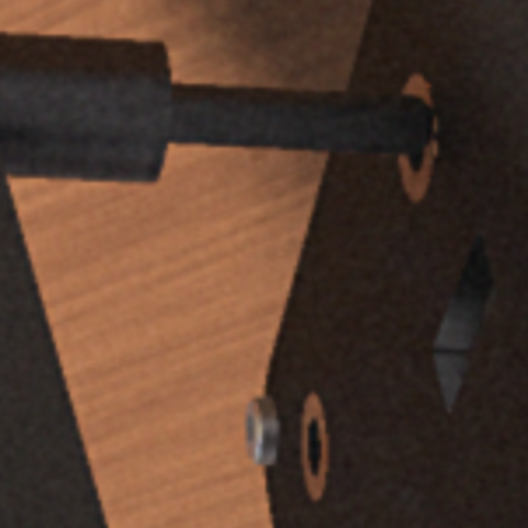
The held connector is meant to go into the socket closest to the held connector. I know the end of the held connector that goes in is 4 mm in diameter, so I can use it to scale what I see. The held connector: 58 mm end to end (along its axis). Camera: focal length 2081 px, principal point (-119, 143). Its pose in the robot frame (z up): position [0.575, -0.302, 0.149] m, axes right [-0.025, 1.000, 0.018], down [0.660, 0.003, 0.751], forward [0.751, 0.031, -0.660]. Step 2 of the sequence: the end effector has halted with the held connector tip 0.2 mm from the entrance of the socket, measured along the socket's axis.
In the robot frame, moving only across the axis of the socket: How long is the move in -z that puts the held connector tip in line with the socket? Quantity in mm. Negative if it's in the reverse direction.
1.5
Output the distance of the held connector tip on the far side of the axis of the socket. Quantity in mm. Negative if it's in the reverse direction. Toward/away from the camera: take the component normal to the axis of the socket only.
-3.0
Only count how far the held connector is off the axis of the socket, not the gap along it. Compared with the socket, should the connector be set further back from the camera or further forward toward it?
Further back
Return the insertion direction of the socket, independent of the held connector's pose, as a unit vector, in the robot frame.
[0.00, 1.00, 0.00]
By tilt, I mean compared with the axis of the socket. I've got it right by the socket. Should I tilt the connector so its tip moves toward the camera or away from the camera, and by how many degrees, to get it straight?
Tip toward the camera, 3°
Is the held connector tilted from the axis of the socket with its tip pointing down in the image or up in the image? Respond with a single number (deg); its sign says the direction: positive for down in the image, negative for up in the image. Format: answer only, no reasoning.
3
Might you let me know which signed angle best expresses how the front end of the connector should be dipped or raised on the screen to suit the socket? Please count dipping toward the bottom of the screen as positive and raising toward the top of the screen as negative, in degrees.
-3°
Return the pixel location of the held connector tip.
(426, 126)
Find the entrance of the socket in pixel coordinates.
(416, 137)
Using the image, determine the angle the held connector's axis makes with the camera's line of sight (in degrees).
71 degrees
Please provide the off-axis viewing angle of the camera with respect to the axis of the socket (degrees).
74 degrees
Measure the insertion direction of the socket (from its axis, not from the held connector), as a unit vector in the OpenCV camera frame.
[1.00, 0.00, 0.03]
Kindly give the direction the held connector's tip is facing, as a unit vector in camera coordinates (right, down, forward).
[1.00, 0.05, 0.08]
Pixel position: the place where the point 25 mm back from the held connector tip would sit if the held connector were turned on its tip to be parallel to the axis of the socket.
(46, 125)
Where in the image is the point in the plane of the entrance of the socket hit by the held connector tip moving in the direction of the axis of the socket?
(429, 126)
